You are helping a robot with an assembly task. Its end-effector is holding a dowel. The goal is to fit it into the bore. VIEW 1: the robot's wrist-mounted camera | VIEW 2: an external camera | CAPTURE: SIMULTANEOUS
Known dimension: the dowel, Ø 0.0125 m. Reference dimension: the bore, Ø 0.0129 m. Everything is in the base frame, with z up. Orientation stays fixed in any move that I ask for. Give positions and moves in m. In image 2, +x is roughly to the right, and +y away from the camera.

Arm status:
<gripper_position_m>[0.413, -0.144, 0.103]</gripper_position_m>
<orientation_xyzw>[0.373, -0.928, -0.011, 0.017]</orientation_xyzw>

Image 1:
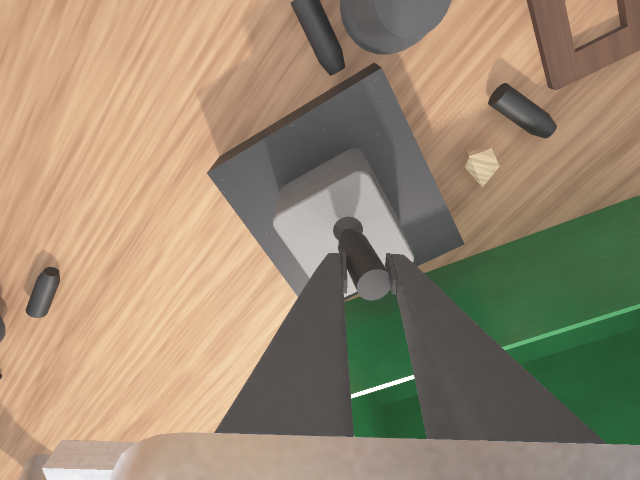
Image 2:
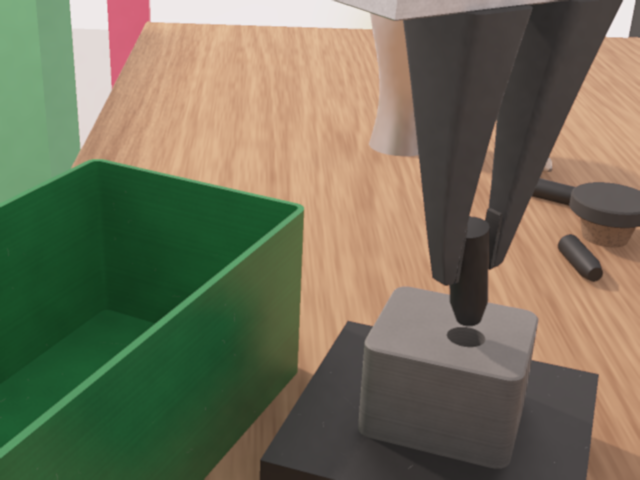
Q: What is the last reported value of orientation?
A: [0.373, -0.928, -0.011, 0.017]
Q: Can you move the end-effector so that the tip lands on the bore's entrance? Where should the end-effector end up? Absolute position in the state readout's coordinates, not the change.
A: [0.413, -0.144, 0.096]
